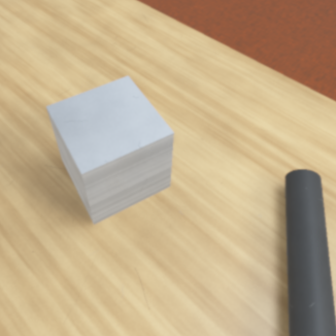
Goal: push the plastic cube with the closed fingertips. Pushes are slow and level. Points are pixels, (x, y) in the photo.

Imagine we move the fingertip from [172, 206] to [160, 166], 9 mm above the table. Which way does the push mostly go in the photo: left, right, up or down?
up

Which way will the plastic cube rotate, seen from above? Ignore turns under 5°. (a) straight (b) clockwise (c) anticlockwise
c
